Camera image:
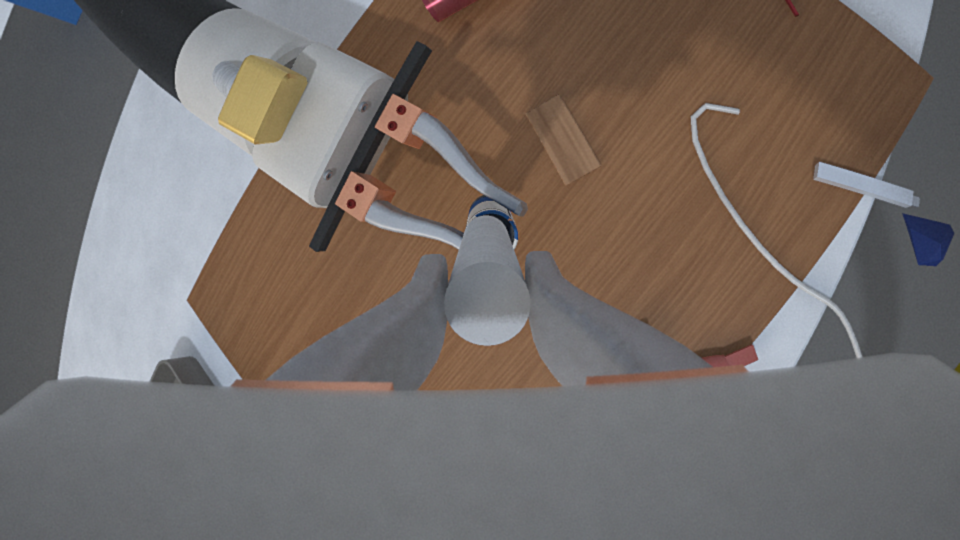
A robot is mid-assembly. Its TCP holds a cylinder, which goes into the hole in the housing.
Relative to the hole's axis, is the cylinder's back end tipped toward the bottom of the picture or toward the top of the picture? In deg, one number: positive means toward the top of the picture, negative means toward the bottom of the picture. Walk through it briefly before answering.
Tip at [485, 237]
50 mm back along its center line: [486, 262]
If it were straight, that would be at [486, 271]
The difference has a component of 9.6 px toward the top of the picture
At about 3.58 px/mm, that's 9.6 / 3.58 = 2.7 mm
Its back end leans asin(2.7 / 50) = 3° that way, so its tip points toward the bottom of the picture
Answer: 3
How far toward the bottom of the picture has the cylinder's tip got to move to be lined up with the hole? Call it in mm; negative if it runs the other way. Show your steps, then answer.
Tip at [485, 237], hole at [491, 236]
Gap along the axis ≈ 2.8 mm
Pushed straight in, it lands at [485, 236]
Its miss has a component of 0.3 px toward the top of the picture
Scale that way ≈ 2.65 px/mm
Offset = 0.3 / 2.65 = 0.1 mm
Answer: 0.1
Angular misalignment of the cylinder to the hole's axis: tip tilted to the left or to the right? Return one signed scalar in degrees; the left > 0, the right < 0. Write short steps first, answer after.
Tip at [485, 237]
50 mm back along its center line: [486, 262]
If it were straight, that would be at [486, 271]
The difference has a component of 0.5 px to the left
At about 3.68 px/mm, that's 0.5 / 3.68 = 0.1 mm
Its back end leans asin(0.1 / 50) = 0° that way
Answer: 0
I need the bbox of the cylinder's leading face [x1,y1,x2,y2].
[463, 215, 507, 259]
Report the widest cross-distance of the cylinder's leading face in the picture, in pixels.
44 px
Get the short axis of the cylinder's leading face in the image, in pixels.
44 px
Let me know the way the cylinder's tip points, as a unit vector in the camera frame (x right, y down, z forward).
[0.01, -0.19, 0.98]
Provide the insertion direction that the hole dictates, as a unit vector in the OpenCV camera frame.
[0.01, -0.25, 0.97]
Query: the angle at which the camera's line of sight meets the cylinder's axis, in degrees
8°
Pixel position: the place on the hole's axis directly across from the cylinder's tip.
[491, 237]
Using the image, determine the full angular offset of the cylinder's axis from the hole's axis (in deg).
3°
